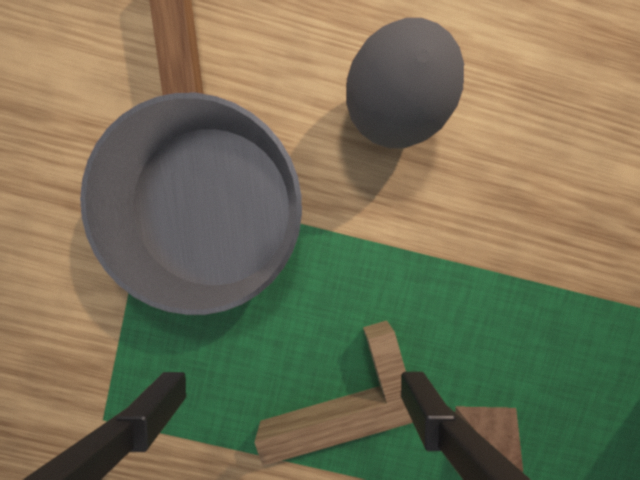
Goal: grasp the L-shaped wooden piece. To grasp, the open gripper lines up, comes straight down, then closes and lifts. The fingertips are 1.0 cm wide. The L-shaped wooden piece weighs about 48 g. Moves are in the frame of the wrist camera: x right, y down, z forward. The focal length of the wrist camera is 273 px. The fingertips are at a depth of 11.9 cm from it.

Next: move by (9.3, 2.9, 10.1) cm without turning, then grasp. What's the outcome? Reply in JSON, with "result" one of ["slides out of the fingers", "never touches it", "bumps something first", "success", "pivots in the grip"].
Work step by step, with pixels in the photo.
Open fingertips: (363, 354) and (478, 354)
Their height above the table: 0.8 cm
Way in: clear.
The fingers overlap it by 1.4 cm from their tips.
Width at the pads: 2.0 cm
Once gripped, the pads press on it head-on.
Weight: about 48 g
Center of mass: (351, 403), 4.7 cm horizontally from the middle of where it's gripped
The pads can hold that.
Answer: {"result": "success"}

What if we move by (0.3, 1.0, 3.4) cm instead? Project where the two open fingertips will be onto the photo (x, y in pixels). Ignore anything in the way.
(221, 371) and (387, 370)

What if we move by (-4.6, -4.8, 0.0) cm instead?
(81, 274) and (296, 275)

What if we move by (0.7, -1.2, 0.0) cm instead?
(201, 356) and (415, 356)

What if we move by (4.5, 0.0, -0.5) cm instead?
(287, 392) and (511, 391)

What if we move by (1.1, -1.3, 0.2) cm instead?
(213, 354) and (423, 354)
